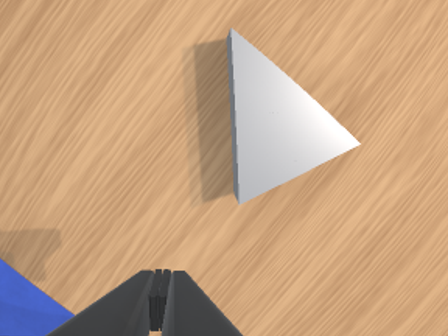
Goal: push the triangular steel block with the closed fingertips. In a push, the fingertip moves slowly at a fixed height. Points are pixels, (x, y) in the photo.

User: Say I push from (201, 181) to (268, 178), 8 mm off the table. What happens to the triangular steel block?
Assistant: It slides, and turns counterclockwise by about 35° (seen from above).
